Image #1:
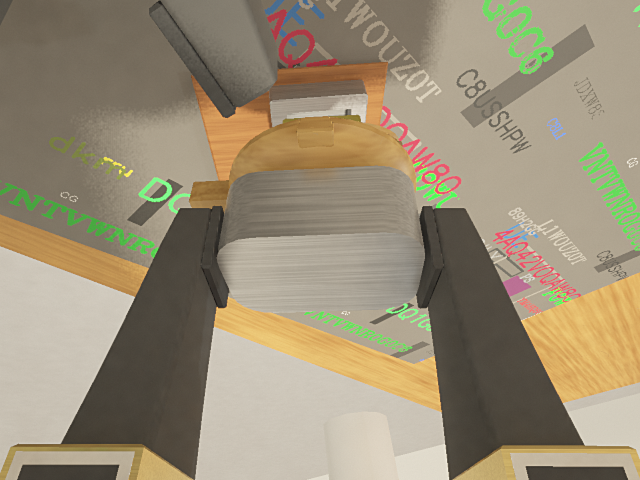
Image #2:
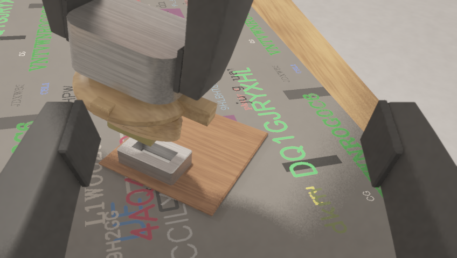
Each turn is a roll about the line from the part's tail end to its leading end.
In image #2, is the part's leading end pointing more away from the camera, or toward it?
Away
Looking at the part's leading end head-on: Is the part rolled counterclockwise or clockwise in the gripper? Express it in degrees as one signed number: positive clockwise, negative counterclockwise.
4
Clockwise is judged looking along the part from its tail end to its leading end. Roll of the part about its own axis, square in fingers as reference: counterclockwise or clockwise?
Counterclockwise
